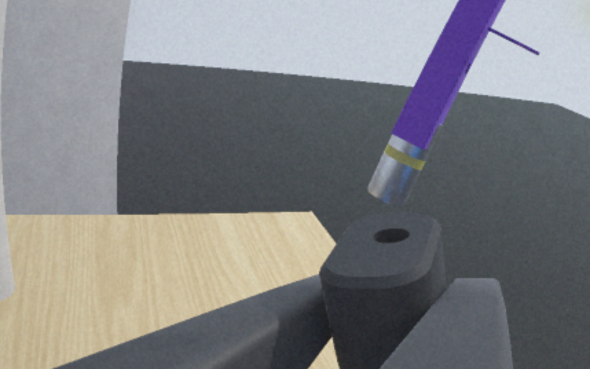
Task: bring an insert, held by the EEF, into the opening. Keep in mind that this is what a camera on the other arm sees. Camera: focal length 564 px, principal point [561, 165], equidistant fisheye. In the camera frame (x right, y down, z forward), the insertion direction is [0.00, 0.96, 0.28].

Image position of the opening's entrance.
[391, 235]
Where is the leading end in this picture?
[385, 197]
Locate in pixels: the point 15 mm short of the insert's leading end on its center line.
[442, 80]
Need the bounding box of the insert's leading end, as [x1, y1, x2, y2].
[367, 188, 404, 207]
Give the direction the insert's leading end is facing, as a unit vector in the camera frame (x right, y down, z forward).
[-0.45, 0.90, 0.00]
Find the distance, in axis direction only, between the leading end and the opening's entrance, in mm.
10.1
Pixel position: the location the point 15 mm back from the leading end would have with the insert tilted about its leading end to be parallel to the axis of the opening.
[375, 67]
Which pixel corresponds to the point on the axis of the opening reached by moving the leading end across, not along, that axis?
[384, 167]
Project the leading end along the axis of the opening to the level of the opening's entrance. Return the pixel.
[394, 276]
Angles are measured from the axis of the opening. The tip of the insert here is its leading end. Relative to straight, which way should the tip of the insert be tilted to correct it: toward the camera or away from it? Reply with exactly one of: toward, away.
away
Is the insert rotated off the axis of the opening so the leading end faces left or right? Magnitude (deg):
30 degrees left
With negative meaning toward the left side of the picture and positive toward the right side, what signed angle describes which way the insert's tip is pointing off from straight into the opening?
-30°
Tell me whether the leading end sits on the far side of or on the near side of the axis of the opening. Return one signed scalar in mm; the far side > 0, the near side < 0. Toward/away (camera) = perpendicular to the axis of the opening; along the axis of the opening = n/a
-13.2
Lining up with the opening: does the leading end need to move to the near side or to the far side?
Far side
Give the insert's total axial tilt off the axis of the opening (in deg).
31
